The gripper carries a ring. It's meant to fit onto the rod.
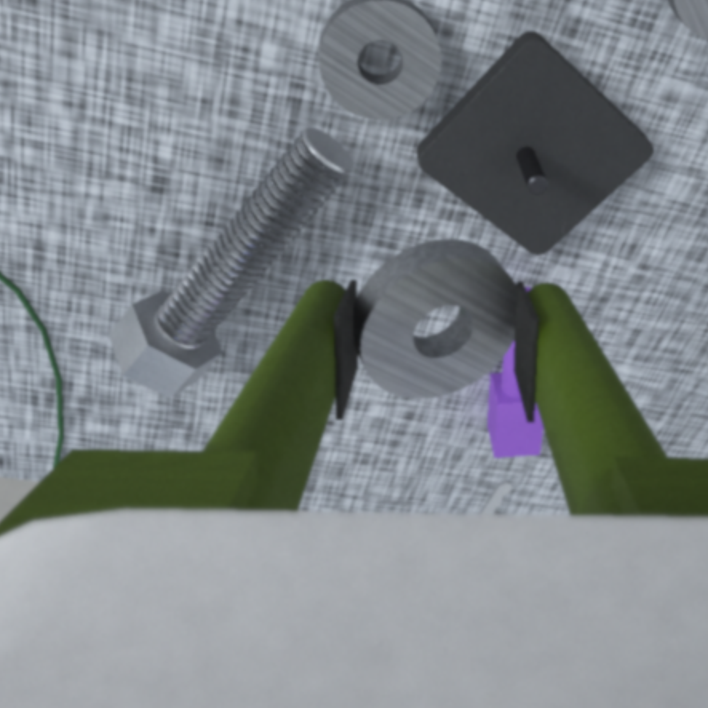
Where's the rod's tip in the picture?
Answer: x=538, y=186
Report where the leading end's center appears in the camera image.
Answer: x=430, y=311
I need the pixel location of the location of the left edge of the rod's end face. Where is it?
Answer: x=530, y=188
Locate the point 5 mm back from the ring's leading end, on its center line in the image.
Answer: x=438, y=324
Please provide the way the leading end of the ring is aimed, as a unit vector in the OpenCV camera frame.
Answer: [-0.35, -0.56, 0.75]
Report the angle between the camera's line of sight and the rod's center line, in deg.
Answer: 31
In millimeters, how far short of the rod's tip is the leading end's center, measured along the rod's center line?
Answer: 78 mm
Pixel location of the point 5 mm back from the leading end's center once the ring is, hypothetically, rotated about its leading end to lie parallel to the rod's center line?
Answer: x=432, y=325
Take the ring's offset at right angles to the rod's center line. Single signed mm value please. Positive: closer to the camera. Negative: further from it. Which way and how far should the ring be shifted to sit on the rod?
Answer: -24
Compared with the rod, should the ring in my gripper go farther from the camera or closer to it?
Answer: It should go farther from the camera.
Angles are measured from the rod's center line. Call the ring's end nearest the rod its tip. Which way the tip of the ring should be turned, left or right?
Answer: It should be turned to the right.
